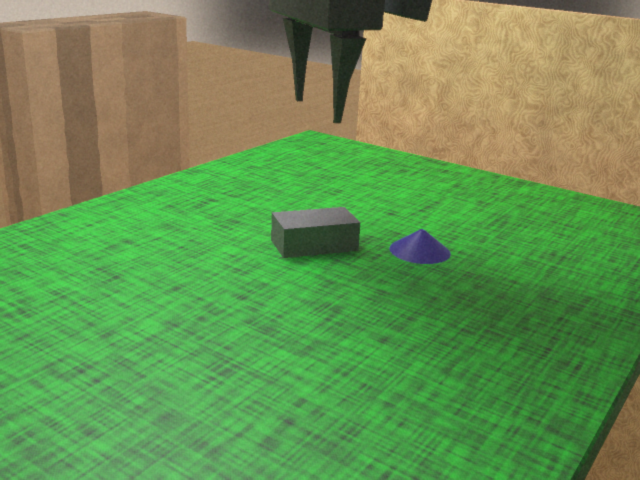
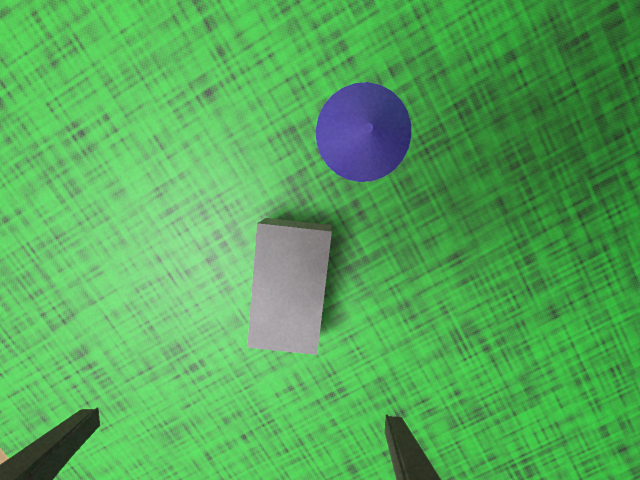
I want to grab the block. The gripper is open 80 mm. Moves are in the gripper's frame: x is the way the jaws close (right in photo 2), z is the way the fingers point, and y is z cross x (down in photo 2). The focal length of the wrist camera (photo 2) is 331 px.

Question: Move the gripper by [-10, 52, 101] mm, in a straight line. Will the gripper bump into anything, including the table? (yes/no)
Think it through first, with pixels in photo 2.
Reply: Path of the gripper's tip: [242, 419] to [266, 378]
Height above the table: 132 mm to 31 mm
Nothing is in the way.
Answer: no
